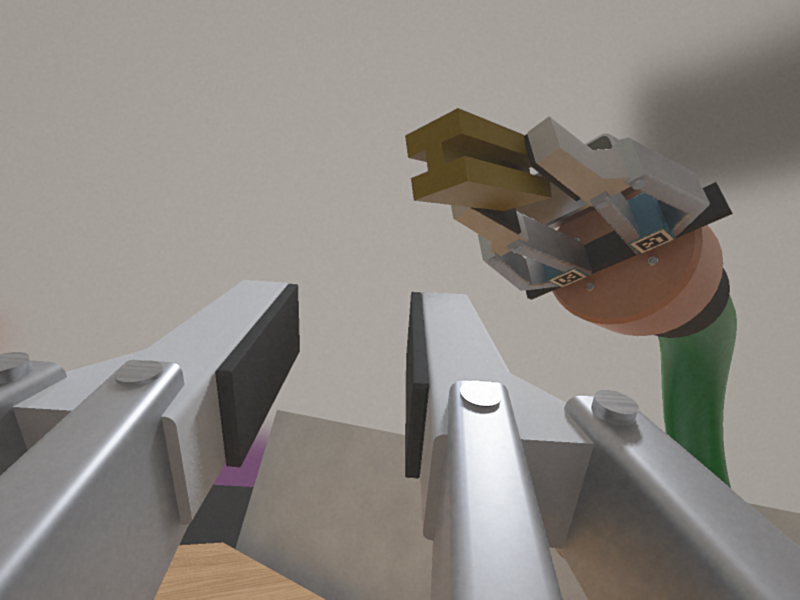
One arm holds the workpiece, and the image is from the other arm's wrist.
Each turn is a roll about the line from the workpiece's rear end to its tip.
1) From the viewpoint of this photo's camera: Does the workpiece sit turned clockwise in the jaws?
yes
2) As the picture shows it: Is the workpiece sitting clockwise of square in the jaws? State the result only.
yes
